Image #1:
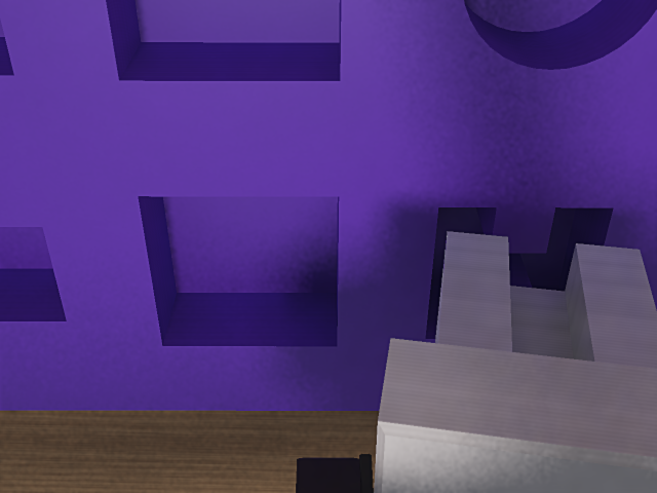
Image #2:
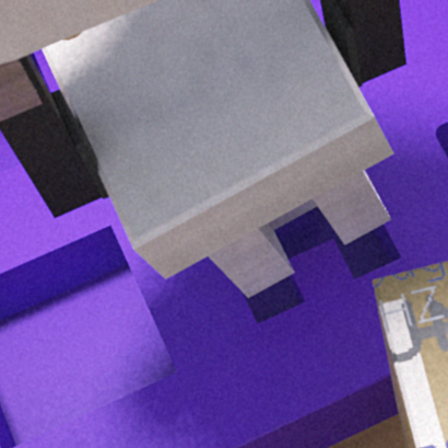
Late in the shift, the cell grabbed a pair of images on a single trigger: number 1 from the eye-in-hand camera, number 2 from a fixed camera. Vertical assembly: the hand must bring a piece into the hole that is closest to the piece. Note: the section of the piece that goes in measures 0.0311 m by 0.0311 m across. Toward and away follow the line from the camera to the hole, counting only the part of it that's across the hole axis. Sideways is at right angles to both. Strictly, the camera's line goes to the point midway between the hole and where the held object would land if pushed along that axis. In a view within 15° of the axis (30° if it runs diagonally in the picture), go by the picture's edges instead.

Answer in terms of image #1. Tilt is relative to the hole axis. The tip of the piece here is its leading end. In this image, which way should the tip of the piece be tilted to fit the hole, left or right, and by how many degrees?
Left, 9 degrees
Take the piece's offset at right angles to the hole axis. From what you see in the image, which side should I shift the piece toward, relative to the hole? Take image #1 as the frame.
The left
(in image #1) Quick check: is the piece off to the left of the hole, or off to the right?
It's off to the right.
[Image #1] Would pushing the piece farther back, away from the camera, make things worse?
No
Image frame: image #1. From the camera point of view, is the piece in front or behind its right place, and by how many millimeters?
In front, 1.3 mm
